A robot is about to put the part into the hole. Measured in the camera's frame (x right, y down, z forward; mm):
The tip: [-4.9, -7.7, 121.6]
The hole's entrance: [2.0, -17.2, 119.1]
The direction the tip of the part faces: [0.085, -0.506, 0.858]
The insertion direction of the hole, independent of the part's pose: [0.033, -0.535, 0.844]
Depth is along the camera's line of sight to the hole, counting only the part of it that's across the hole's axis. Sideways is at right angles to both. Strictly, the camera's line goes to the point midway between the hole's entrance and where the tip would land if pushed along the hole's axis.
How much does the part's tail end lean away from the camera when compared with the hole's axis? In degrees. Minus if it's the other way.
-1.6

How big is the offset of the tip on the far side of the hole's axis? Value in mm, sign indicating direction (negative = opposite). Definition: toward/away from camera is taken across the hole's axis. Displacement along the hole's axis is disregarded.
10

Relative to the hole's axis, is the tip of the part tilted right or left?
right

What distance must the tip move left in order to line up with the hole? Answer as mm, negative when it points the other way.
-6
